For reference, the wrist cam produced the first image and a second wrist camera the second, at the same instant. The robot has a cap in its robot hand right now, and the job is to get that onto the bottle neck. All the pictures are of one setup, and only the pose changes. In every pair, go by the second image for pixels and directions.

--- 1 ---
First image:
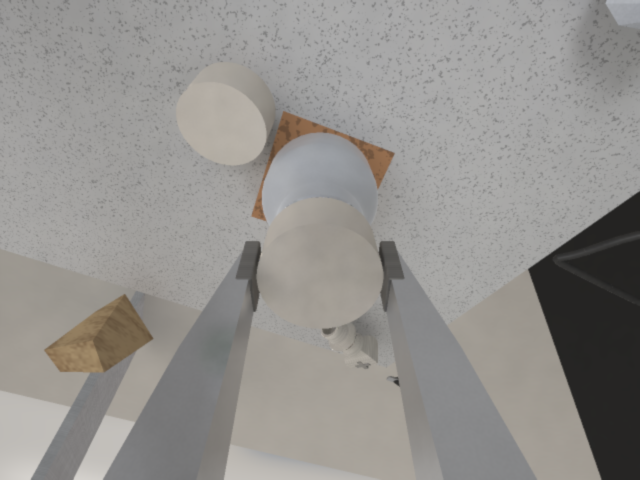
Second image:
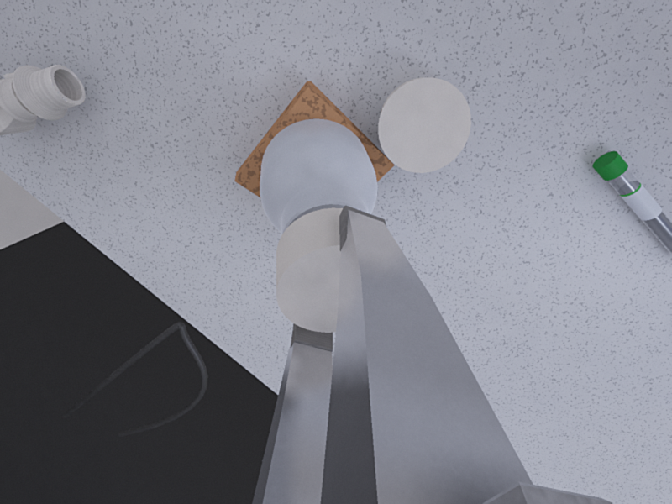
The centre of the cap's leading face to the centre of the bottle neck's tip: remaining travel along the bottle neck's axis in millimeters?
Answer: 7.9 mm

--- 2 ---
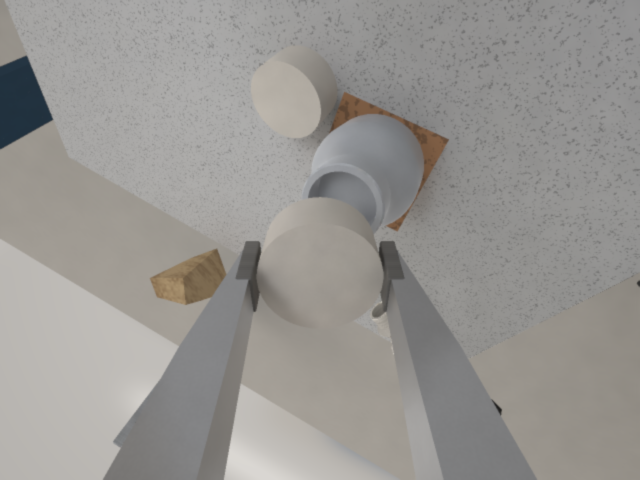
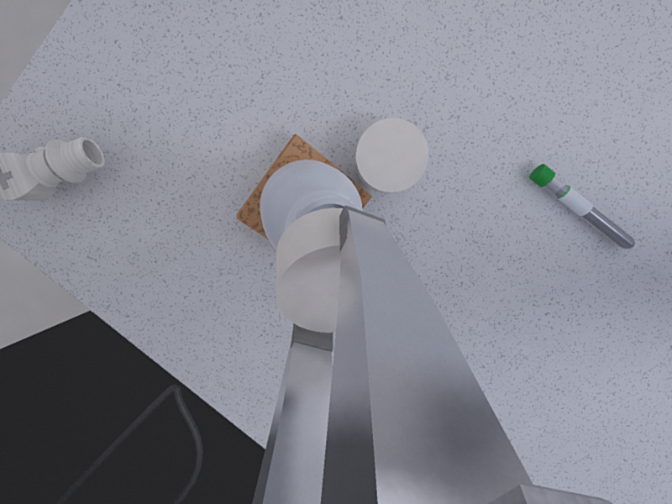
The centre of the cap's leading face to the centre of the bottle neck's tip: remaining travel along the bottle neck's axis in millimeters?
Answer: 32.4 mm

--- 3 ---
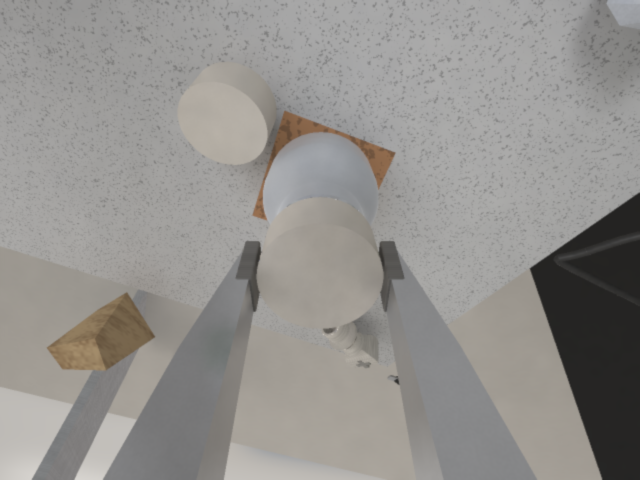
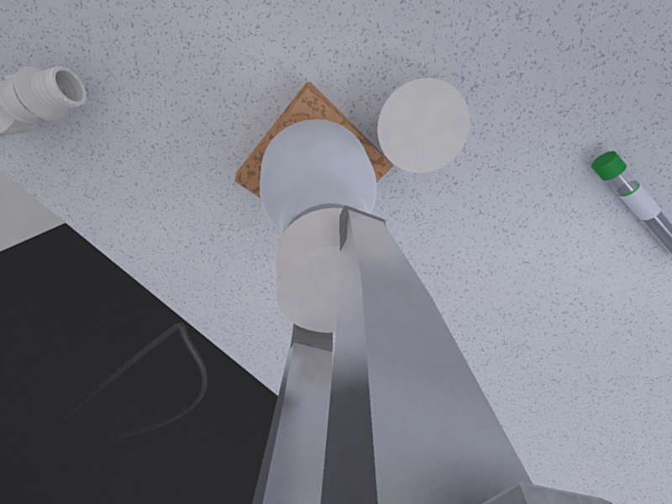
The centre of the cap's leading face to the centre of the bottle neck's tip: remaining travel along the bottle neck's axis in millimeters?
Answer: 8.7 mm

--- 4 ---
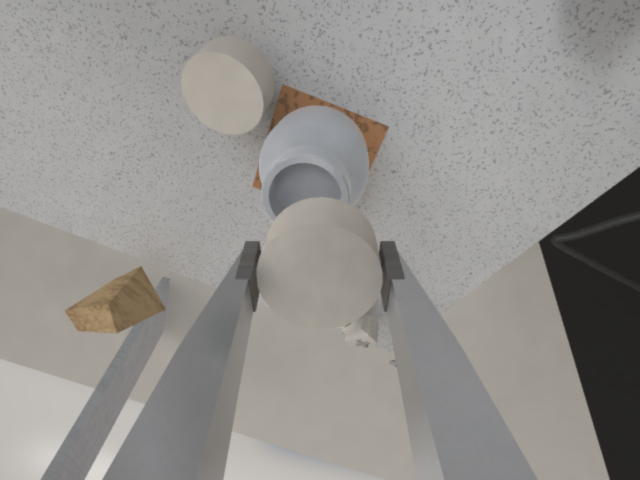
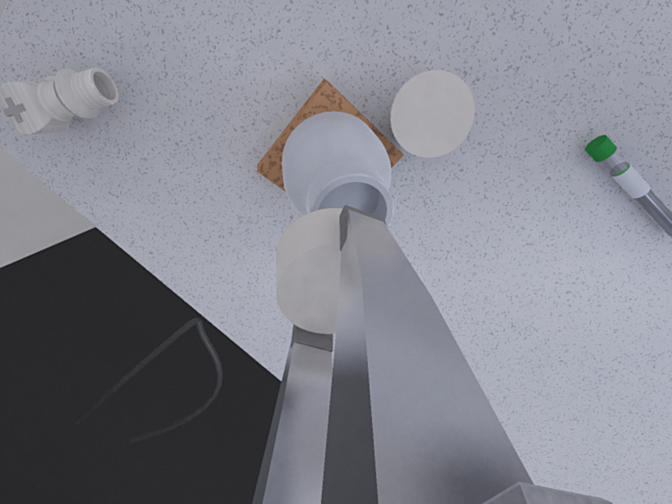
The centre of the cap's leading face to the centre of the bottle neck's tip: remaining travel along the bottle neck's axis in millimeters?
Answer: 26.9 mm

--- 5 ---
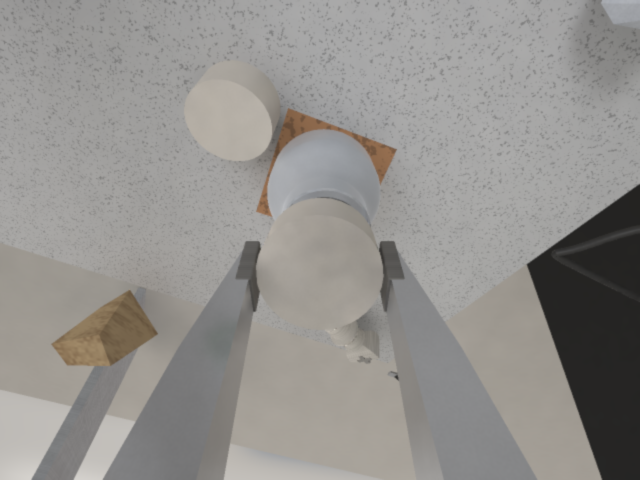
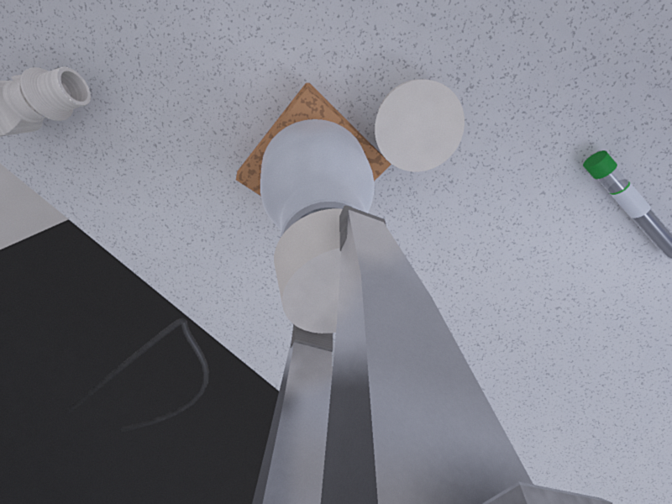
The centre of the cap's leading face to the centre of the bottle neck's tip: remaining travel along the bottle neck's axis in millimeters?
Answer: 14.7 mm
